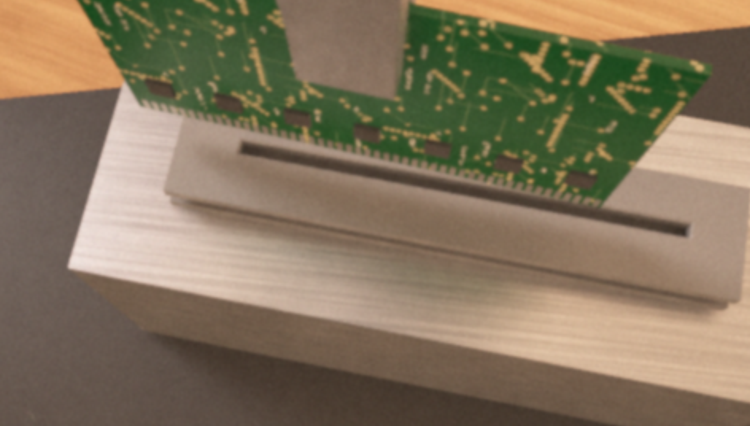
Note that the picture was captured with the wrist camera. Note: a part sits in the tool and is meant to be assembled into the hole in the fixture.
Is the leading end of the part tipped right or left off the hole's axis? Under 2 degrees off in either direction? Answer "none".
none

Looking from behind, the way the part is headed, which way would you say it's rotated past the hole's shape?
Clockwise.

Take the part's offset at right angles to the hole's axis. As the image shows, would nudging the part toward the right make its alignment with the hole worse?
No

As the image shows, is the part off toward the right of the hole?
No

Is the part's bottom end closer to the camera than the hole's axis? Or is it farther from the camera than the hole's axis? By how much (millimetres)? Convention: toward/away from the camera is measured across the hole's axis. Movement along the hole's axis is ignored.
0 mm
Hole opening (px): x=462, y=187
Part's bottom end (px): x=366, y=153
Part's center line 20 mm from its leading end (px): x=366, y=109
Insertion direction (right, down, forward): [0.01, 0.23, 0.97]
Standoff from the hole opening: 9 mm
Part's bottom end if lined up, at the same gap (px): x=467, y=170
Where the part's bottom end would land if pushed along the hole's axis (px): x=366, y=171
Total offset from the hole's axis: 21 mm
